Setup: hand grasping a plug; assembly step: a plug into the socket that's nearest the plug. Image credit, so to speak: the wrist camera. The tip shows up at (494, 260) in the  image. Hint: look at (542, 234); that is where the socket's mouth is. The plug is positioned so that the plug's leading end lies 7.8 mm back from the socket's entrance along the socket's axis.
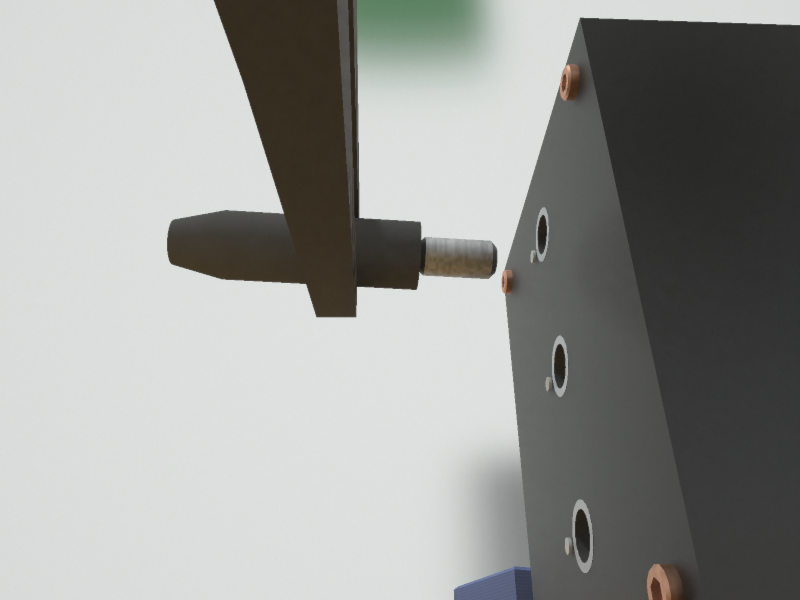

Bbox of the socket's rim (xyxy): [537, 214, 547, 254]
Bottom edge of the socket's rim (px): (541, 254)
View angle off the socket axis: 77°
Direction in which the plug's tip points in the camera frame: [1.00, 0.05, 0.05]
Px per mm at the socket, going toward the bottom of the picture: 6.7
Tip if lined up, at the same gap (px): (490, 233)
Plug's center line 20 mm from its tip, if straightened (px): (354, 257)
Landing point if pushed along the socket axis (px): (549, 261)

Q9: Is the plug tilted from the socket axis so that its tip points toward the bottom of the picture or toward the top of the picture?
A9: Down

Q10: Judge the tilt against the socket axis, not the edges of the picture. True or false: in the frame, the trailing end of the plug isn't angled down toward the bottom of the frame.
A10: True

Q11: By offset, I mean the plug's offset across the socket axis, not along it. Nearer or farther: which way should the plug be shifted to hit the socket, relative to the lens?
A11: Farther

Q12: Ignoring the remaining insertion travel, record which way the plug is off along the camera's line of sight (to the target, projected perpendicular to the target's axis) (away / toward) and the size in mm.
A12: Toward, 5 mm

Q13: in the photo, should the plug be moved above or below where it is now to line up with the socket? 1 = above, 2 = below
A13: 1

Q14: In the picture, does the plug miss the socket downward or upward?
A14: It misses downward in the picture.
